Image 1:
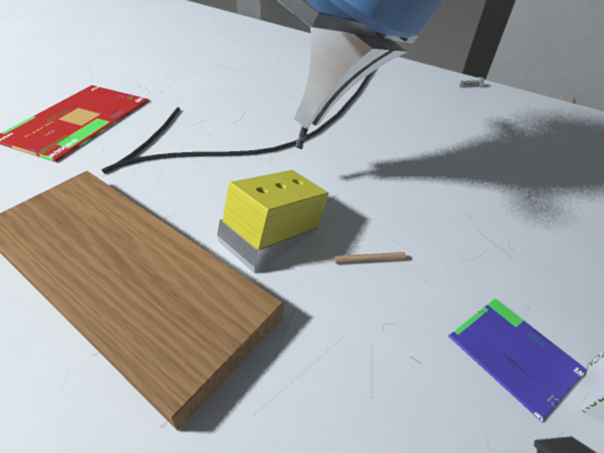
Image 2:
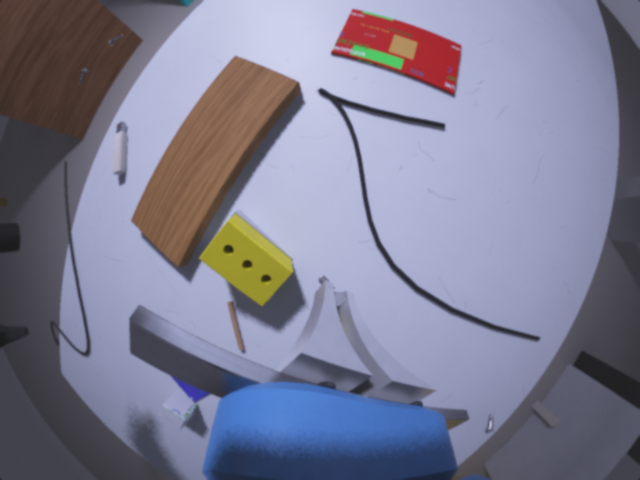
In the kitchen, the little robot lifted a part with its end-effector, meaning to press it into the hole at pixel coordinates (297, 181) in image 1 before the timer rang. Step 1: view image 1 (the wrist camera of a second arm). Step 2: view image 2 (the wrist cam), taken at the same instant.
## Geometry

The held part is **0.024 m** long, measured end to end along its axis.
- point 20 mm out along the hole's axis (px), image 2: (264, 295)
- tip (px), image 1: (298, 148)
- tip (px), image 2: (322, 279)
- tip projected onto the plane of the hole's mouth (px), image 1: (295, 160)
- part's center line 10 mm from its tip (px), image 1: (303, 132)
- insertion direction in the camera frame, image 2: [-0.15, -0.24, 0.96]
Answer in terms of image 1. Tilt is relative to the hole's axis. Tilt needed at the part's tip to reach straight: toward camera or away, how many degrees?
Away, 8.4°
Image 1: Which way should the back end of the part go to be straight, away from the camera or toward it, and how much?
Toward the camera, 8.4 degrees.
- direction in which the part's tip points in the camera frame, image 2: [-0.29, -0.27, 0.92]
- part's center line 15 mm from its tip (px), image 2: (331, 291)
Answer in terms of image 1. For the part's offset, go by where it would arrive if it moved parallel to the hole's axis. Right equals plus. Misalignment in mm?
-4.4 mm
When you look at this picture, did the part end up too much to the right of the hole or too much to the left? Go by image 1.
left
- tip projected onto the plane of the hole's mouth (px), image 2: (320, 274)
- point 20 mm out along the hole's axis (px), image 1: (307, 148)
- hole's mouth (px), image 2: (266, 279)
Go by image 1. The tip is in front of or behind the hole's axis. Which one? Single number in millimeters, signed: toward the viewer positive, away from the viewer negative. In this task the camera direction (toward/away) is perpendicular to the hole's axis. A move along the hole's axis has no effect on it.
-31.1
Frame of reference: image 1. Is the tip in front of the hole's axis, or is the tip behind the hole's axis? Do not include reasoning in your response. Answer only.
behind
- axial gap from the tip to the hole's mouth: 7.9 mm
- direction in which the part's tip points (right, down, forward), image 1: [-0.27, 0.89, 0.37]
